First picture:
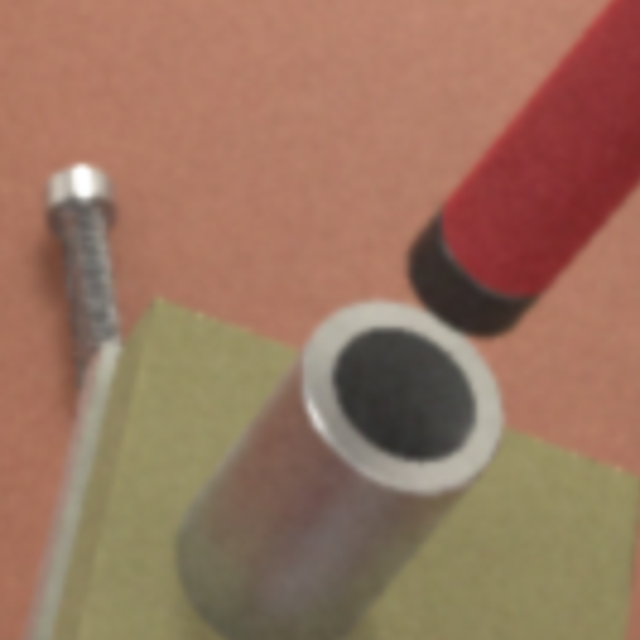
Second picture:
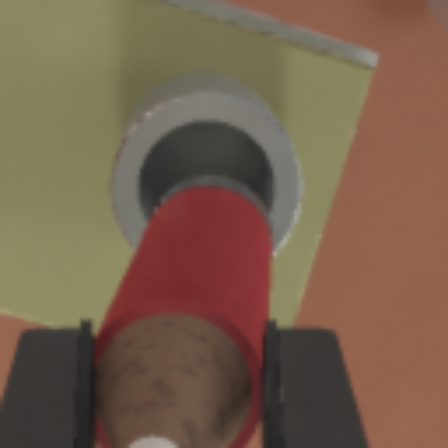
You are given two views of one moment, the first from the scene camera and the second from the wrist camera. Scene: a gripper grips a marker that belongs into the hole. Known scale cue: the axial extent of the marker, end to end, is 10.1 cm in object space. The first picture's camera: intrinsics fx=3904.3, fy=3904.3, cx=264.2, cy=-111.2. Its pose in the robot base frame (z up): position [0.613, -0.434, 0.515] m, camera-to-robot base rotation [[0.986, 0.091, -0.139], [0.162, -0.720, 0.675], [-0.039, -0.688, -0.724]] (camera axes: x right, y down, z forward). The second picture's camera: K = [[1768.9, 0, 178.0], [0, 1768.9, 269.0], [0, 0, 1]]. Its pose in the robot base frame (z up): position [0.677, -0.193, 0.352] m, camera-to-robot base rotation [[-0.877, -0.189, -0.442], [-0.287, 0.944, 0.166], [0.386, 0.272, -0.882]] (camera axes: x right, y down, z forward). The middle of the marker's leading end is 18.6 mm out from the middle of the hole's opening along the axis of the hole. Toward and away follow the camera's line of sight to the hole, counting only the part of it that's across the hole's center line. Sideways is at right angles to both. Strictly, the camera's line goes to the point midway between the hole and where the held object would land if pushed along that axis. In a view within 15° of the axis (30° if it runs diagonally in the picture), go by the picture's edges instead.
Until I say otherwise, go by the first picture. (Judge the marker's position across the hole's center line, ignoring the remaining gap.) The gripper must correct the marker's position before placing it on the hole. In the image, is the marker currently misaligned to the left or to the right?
To the left
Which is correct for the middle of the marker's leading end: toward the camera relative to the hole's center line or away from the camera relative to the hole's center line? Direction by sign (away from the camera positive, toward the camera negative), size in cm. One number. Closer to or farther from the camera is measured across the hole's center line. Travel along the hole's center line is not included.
0.25
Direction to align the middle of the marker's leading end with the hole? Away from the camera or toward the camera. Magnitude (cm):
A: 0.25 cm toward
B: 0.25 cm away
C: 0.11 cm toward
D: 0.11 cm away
A
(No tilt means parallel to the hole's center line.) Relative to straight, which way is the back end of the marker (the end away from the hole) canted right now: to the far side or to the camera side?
Far side
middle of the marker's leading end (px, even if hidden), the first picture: (462, 286)
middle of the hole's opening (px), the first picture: (405, 393)
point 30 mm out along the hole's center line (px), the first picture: (509, 259)
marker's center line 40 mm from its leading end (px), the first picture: (630, 88)
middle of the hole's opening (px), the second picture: (206, 189)
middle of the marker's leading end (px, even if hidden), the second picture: (211, 235)
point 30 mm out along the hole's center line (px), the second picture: (210, 221)
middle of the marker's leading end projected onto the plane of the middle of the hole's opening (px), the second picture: (208, 214)
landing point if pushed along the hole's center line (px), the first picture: (399, 368)
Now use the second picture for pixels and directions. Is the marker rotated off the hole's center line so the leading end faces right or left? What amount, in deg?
right, 3.5 degrees
